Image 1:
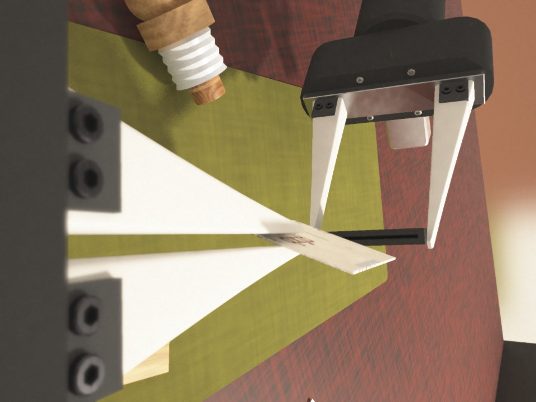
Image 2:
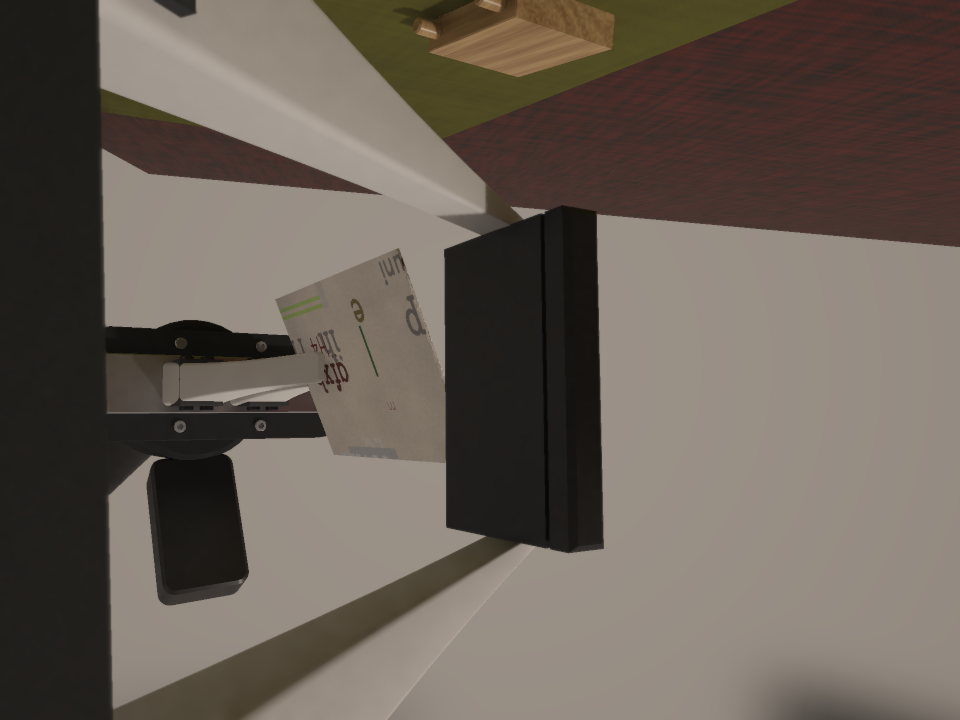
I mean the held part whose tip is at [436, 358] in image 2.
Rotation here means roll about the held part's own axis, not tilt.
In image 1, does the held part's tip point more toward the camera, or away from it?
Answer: Away
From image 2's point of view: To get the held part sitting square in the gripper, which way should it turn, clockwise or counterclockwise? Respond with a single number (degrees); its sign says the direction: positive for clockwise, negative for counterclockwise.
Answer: 22
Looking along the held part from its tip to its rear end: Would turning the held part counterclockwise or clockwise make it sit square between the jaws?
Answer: Clockwise
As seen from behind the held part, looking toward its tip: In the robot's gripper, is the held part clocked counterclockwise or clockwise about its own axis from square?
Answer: Clockwise
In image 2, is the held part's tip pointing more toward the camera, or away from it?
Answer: Toward
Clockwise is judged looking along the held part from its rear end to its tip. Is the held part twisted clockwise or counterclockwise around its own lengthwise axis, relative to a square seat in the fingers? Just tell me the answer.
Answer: Clockwise
